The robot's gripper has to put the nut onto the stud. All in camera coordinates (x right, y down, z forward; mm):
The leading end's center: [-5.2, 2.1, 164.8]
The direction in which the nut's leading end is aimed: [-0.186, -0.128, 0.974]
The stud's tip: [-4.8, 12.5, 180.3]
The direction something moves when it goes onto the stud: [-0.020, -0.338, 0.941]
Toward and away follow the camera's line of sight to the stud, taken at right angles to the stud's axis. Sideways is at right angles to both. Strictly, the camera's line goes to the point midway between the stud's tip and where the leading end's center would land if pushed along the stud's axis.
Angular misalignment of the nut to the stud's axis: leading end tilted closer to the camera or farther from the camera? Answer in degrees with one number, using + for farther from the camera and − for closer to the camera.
12
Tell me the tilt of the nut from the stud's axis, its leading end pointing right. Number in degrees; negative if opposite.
-9
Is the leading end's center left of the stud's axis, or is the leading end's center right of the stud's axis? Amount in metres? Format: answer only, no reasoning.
Left, 0.001 m
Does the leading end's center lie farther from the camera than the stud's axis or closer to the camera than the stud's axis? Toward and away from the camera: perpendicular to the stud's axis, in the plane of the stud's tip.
Closer
